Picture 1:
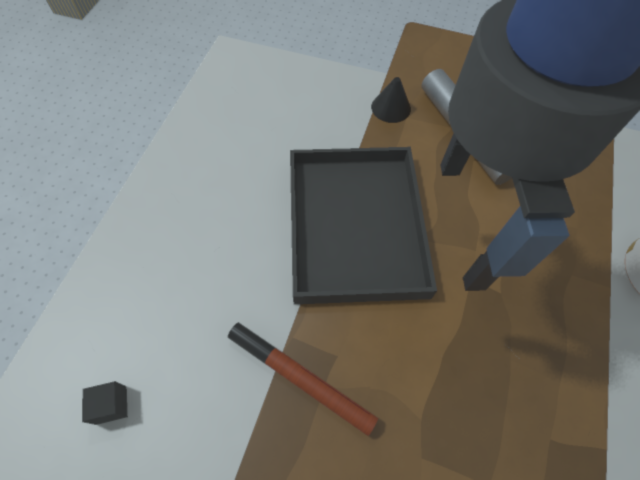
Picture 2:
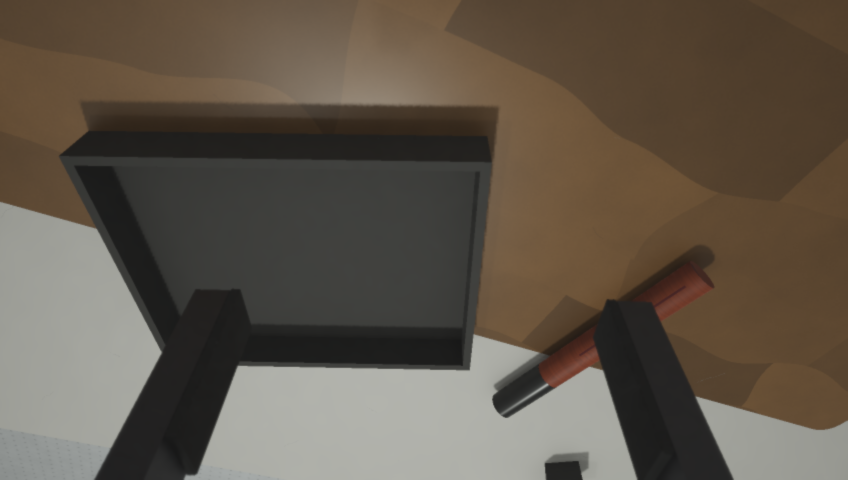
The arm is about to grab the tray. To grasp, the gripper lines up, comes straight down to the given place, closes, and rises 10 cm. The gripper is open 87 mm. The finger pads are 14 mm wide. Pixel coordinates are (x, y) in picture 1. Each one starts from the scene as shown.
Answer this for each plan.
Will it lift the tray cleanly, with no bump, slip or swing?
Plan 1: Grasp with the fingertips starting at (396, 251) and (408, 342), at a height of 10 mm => Yes.
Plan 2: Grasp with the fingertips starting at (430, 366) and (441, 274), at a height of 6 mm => No.
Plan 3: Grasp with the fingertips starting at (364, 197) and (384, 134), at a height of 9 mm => Yes.
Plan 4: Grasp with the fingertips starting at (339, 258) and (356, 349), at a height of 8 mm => Yes.
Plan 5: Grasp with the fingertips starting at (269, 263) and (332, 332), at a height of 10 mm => No.
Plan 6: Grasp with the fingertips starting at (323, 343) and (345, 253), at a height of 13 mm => Yes.
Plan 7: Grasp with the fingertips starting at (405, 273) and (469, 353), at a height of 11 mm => Yes.
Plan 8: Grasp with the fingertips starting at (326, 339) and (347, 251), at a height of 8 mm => Yes.
